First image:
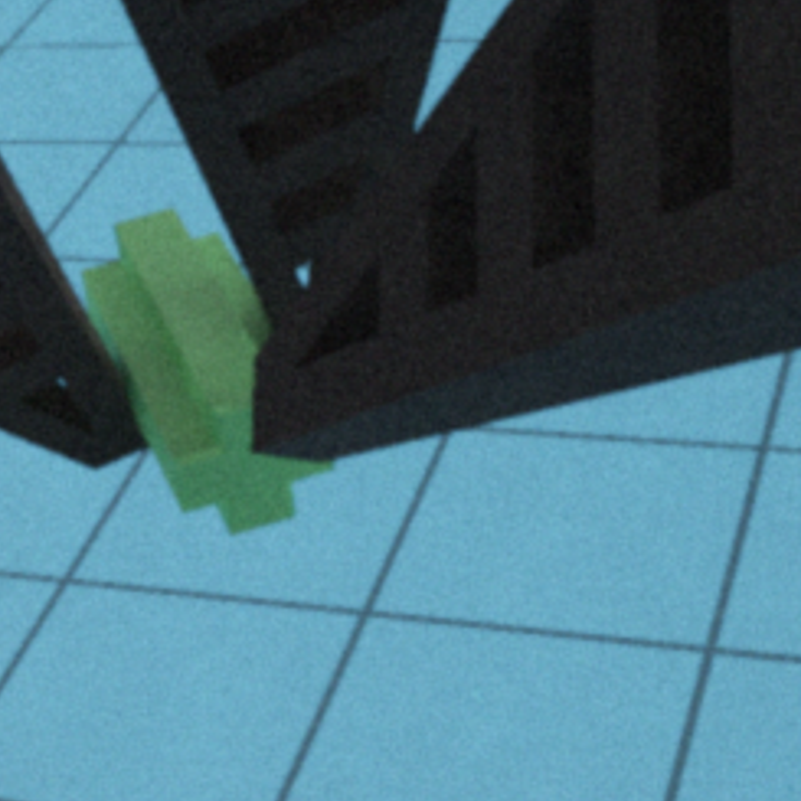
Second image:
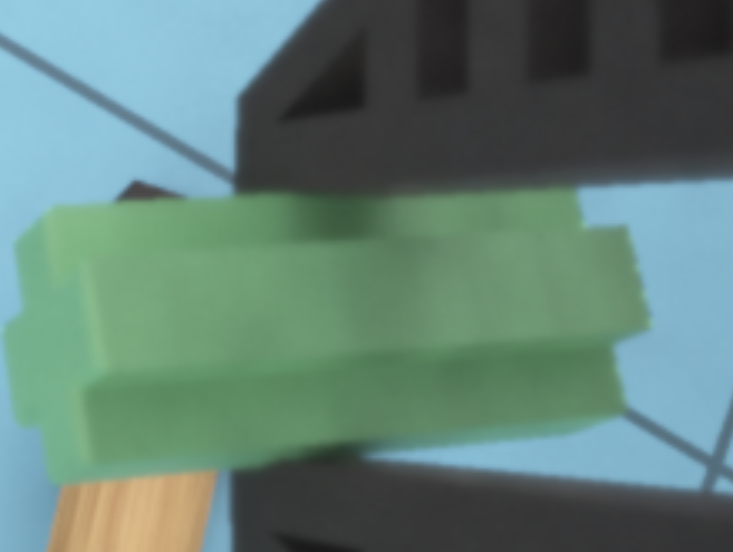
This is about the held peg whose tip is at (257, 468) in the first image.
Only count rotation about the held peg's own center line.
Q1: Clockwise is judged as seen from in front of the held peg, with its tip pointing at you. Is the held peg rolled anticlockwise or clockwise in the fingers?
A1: Clockwise
